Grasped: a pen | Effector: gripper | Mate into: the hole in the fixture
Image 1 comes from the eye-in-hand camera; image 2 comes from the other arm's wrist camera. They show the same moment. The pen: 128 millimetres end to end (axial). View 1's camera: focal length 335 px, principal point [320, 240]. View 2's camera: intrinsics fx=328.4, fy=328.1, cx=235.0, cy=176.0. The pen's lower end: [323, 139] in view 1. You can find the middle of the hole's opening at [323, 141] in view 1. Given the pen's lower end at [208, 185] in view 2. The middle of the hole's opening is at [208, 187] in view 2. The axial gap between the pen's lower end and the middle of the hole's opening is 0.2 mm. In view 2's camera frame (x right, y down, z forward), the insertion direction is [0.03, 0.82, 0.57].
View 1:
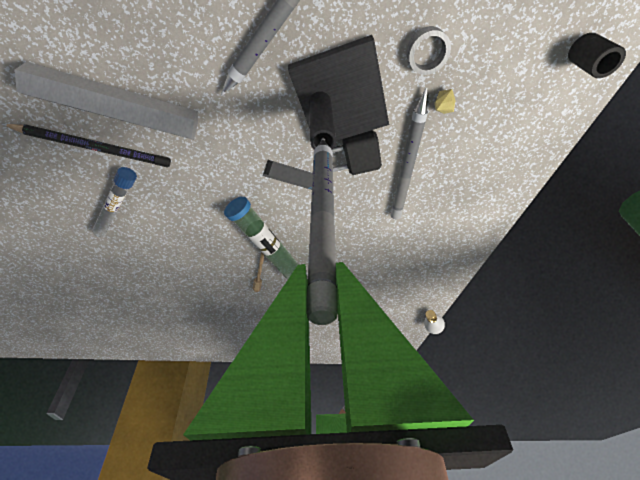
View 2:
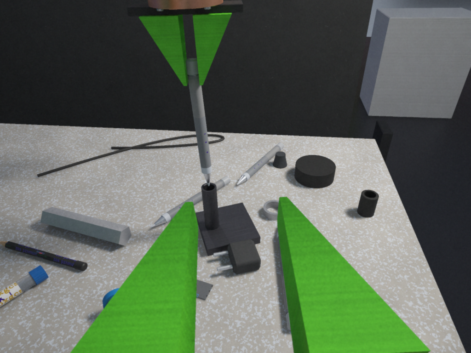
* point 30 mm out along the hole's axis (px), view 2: [206, 162]
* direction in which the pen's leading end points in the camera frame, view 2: [0.07, 0.85, 0.52]
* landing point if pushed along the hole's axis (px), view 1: [323, 138]
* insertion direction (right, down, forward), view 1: [-0.04, -0.73, 0.68]

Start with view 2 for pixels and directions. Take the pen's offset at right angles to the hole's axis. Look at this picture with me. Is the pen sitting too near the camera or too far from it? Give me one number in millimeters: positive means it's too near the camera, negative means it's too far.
-2 mm

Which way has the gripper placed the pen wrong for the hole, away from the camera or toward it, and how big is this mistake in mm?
Away from the camera, 2 mm.
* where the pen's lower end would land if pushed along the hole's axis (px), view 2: [208, 185]
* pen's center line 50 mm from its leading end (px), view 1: [322, 185]
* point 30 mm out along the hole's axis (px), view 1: [325, 170]
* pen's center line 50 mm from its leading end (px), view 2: [202, 142]

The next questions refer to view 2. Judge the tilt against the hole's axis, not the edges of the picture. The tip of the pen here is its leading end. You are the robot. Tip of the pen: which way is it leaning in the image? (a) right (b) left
a

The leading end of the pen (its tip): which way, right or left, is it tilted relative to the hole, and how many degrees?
Right, 2°

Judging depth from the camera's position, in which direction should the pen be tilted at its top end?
Toward the camera's position

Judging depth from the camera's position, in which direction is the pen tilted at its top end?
Away from the camera's position

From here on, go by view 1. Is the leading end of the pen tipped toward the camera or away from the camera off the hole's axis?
away

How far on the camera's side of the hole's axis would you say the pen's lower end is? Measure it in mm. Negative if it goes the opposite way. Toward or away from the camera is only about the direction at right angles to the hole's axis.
2

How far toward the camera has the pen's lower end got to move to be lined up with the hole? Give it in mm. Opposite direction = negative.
-2
